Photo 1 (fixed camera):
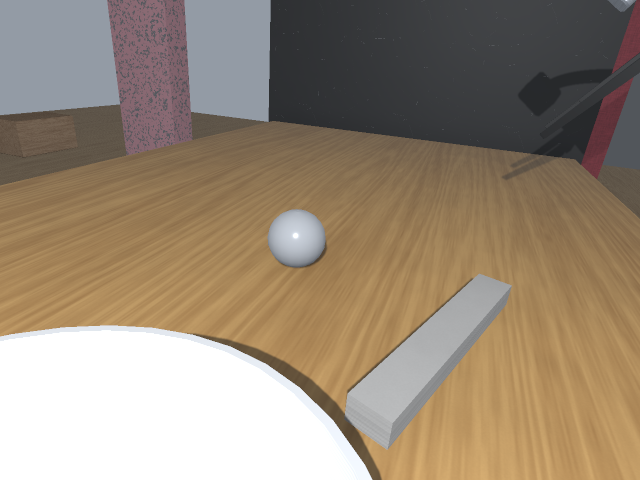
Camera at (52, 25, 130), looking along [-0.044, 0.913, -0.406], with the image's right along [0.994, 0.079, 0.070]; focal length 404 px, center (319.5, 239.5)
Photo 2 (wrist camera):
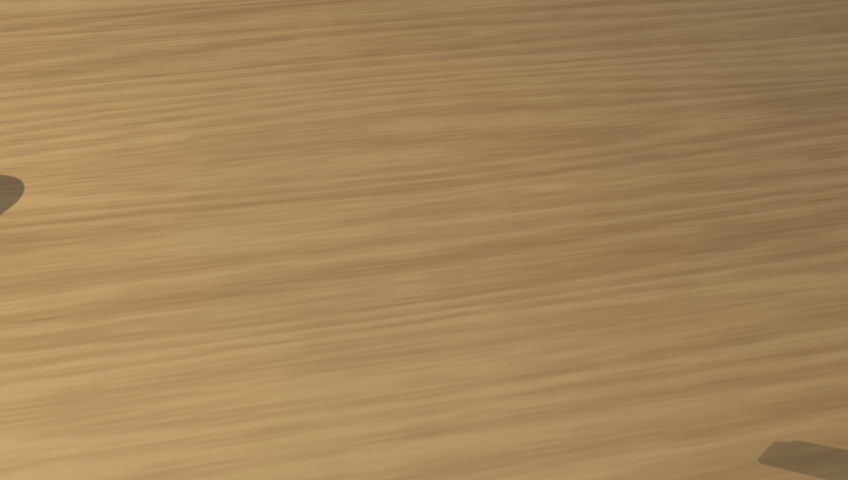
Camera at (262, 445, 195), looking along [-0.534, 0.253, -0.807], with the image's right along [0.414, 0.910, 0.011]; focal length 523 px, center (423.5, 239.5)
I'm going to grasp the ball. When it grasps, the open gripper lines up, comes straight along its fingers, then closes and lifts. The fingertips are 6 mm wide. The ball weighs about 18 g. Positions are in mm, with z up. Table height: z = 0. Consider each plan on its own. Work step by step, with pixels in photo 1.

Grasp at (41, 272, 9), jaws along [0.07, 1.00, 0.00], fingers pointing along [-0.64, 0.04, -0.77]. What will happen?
Open fingertips: (311, 278) and (326, 235)
Their height above the table: 9 mm
Way in: clear.
The fingers overlap it by 7 mm from their tips.
They only catch its edge, so the first finger pushes it aside.
Answer: A finger catches its edge, and pushes it aside.

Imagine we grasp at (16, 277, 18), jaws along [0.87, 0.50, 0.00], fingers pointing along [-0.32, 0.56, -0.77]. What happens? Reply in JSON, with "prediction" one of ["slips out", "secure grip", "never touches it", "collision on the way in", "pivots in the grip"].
Open fingertips: (235, 242) and (330, 230)
Their height above the table: 18 mm
Way in: clear.
The fingers overlap it by 25 mm from their tips.
Width at the pads: 37 mm
Once gripped, the pads press on it about 10° from head-on.
Weight: about 18 g
Center of mass: (296, 238)
The pads can hold that.
Answer: {"prediction": "secure grip"}

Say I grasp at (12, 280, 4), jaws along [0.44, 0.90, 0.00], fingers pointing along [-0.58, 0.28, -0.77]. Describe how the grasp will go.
Open fingertips: (248, 270) and (305, 237)
Their height above the table: 4 mm
Way in: clear.
The fingers overlap it by 41 mm from their tips.
Width at the pads: 38 mm
Once gripped, the pads press on it head-on.
Weight: about 18 g
Center of mass: (296, 238)
The pads can hold that.
Answer: It's held firmly, and lifts cleanly.

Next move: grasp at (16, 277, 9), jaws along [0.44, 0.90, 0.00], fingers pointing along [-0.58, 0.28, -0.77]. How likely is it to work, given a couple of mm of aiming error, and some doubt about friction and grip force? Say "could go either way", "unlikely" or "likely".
Open fingertips: (254, 266) and (311, 232)
Their height above the table: 9 mm
Way in: clear.
The fingers overlap it by 33 mm from their tips.
Width at the pads: 38 mm
Once gripped, the pads press on it head-on.
Weight: about 18 g
Center of mass: (296, 238)
The pads can hold that.
Answer: likely
